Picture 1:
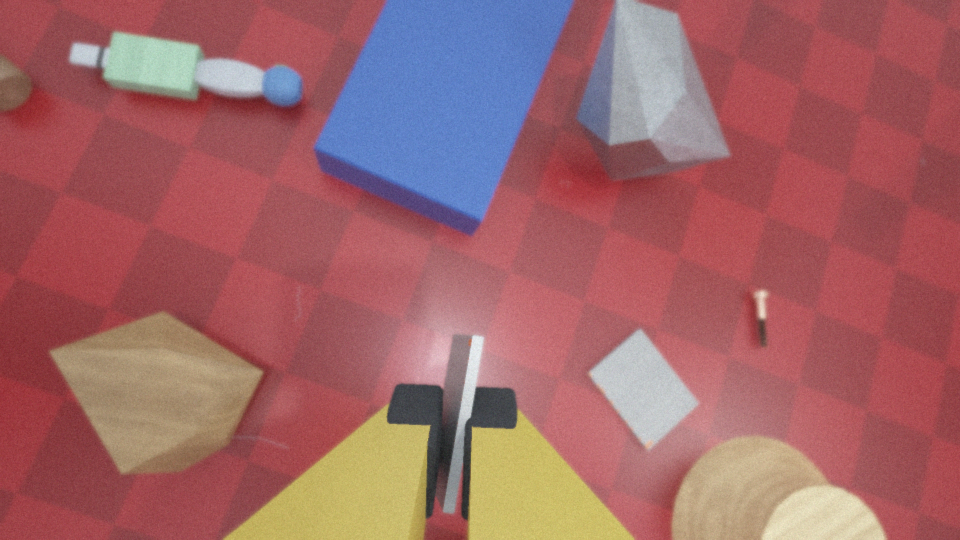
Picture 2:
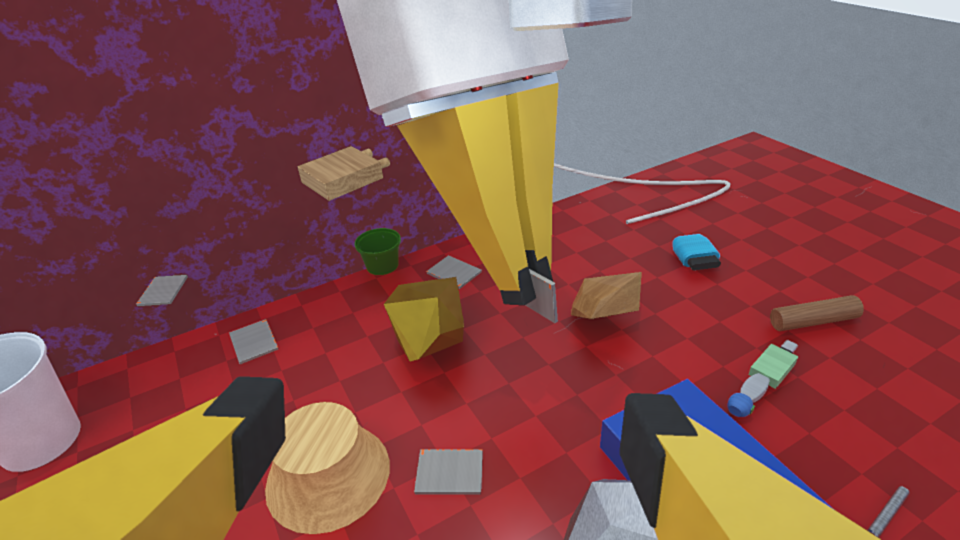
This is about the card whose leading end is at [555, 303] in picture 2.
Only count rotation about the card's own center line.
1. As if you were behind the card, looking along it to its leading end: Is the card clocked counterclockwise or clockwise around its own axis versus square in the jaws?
Clockwise
